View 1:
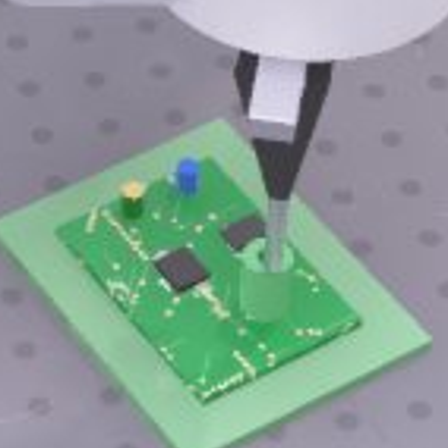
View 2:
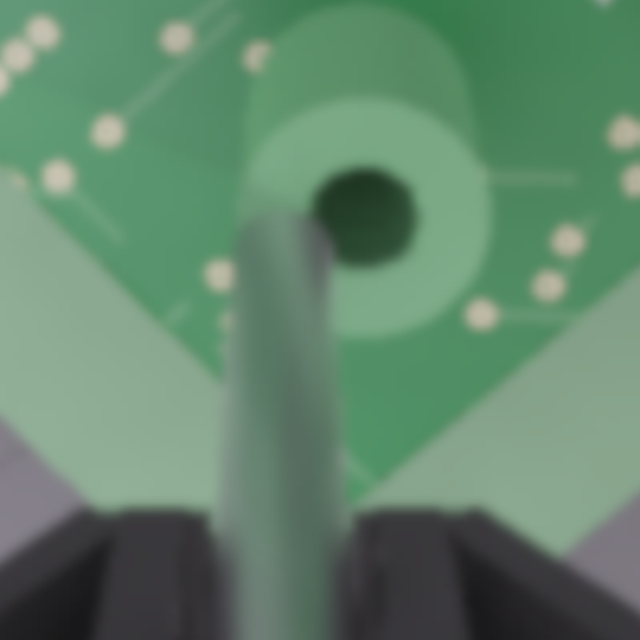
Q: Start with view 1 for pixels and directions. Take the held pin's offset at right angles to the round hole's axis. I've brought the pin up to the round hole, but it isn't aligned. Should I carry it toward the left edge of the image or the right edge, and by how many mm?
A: The left edge, 1.1 mm

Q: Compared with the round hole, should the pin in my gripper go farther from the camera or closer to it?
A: It should go farther from the camera.

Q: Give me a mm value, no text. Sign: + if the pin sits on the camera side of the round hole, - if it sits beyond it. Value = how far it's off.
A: 3.7
